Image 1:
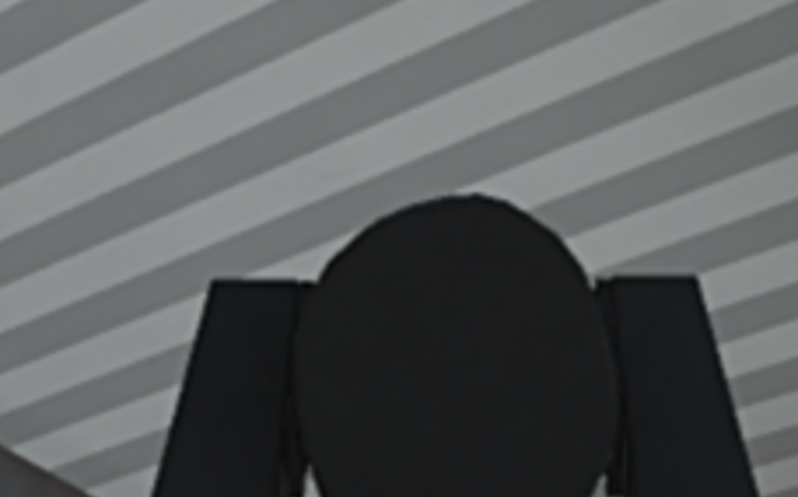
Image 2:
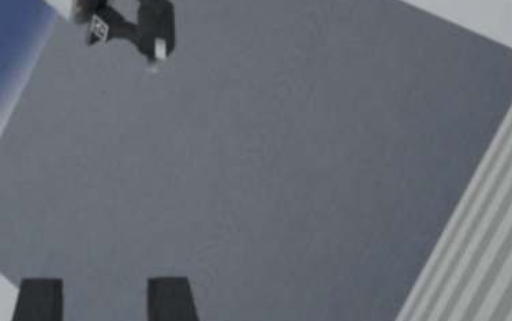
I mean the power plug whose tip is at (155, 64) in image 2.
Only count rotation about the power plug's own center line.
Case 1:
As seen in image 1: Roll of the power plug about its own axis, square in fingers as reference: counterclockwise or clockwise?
counterclockwise

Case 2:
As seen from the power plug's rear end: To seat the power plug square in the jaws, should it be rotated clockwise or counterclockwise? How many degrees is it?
13 degrees clockwise
